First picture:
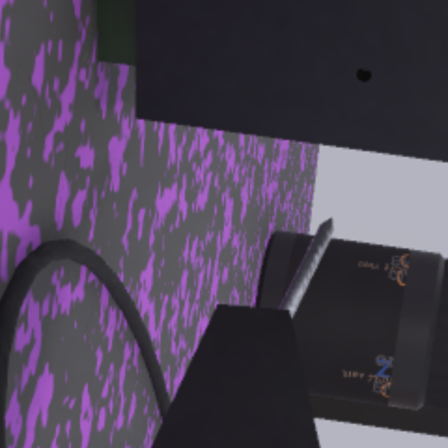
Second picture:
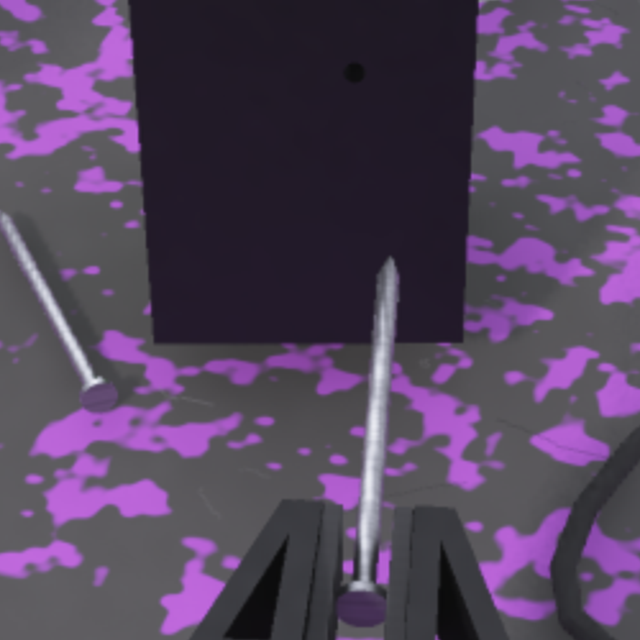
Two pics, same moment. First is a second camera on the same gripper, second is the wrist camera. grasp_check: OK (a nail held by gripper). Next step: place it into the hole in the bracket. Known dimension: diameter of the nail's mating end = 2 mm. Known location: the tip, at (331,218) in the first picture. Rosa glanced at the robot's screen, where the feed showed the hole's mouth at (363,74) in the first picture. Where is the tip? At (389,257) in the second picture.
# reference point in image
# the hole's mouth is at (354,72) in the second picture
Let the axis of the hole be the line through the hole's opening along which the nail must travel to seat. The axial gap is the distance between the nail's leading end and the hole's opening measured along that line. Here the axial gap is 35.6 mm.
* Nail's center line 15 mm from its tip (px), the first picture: (304,273)
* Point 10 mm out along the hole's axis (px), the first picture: (355,108)
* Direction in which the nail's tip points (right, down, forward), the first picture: [0.21, -0.56, 0.80]
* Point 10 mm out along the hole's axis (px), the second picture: (357,120)
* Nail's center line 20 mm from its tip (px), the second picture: (378,402)
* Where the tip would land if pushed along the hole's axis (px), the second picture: (374,72)
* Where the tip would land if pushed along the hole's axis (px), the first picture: (363,87)

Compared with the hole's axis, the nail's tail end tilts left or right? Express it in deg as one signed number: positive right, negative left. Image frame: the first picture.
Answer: -6.1

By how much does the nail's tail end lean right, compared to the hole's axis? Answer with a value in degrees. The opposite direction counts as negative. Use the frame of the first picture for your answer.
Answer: -6.1

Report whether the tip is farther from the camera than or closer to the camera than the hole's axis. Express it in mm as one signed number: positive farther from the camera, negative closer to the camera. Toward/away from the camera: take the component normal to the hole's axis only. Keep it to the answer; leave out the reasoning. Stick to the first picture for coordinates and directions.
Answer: 2

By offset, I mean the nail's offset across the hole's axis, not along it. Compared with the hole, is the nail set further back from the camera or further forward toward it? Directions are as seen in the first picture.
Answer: Further back

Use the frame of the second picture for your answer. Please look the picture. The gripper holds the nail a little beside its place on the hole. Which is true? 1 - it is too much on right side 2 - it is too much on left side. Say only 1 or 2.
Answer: 1

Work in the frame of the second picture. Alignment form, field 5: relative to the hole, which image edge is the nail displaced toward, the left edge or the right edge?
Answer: Right edge
